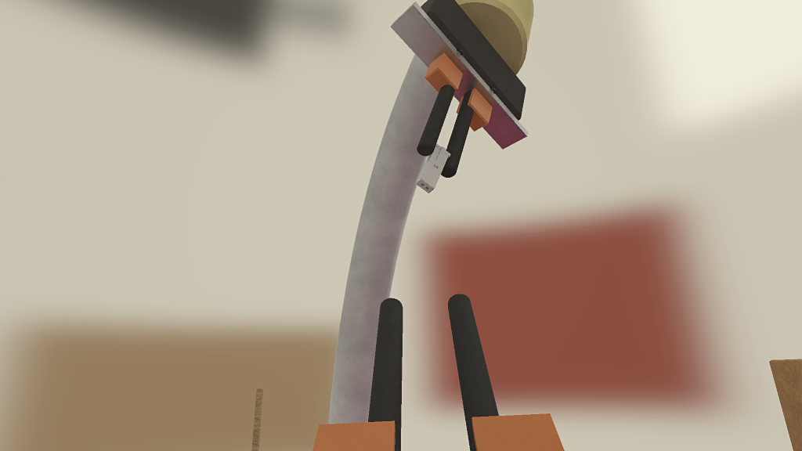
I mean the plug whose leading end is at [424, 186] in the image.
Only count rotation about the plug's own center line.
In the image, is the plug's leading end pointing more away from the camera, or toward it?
toward
